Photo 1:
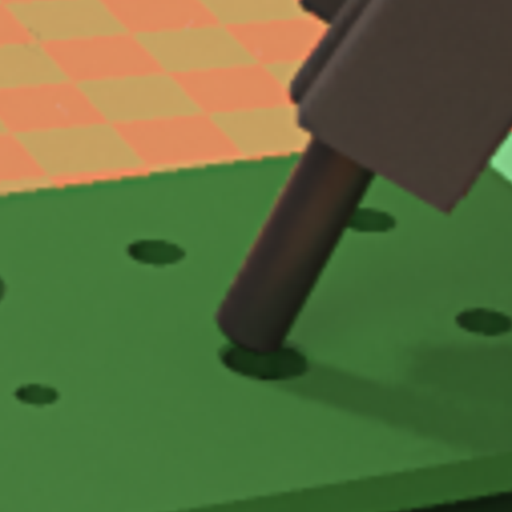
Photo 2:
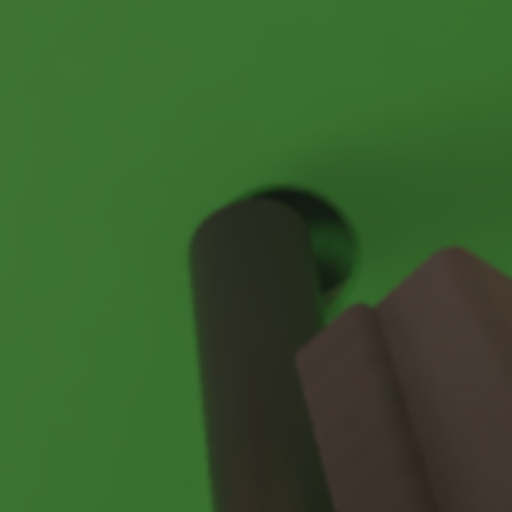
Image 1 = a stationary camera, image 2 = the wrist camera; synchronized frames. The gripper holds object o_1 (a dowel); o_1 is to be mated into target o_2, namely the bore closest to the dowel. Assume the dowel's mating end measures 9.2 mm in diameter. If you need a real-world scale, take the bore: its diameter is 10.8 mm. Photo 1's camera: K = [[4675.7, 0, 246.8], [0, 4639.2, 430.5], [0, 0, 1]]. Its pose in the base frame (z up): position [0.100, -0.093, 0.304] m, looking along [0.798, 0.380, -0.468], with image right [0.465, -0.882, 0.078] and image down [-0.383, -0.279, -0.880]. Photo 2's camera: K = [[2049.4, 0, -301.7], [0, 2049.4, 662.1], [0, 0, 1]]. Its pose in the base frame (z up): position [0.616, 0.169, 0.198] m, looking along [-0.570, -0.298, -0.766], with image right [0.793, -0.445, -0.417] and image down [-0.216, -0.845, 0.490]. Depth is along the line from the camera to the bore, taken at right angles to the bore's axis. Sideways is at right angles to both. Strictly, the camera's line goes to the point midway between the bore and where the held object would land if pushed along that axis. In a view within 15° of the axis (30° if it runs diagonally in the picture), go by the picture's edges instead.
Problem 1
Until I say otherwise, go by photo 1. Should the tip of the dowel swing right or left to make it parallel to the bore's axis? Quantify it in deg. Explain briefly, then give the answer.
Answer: Tip at (244, 336)
20 mm back along its center line: (315, 206)
If it were straight, that would be at (257, 191)
The difference has a component of 59.5 px right
At about 8.21 px/mm, that's 59.5 / 8.21 = 7.2 mm
Its rear end leans asin(7.2 / 20) = 21° that way, so its tip points left
Answer: right, 21 deg
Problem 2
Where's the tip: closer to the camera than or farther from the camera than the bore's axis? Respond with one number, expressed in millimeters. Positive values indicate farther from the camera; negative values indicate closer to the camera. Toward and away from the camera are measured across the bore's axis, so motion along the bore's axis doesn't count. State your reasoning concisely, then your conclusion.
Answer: Photo 1: tip at (244, 336), bore at (266, 357)
Photo 2: tip at (248, 243), bore at (281, 258)
Let g be the gap along the axis, d the offset away from photo 1's camera, and s the offset to the right in photo 1
s ≈ -2.9 mm
In photo 1 it looks 2.4 mm out along the axis: 0.89 g + 0.45 d = 2.4
In photo 2 it looks 0.2 mm out along the axis: 0.38 g - 0.9 d + 0.24 s = 0.2
Solving: g = 2.6 mm, d = 0.1 mm
Answer: +0.1
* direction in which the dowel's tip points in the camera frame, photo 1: [-0.43, 0.79, 0.43]
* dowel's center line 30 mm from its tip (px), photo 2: (281, 491)
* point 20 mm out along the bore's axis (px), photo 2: (225, 354)
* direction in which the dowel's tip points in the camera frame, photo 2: [0.12, -0.70, 0.71]
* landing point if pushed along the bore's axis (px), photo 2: (255, 232)
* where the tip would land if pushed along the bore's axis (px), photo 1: (243, 355)
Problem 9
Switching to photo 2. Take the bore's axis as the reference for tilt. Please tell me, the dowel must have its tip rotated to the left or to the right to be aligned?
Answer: To the right.
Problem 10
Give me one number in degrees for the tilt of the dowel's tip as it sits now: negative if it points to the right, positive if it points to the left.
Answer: +21°
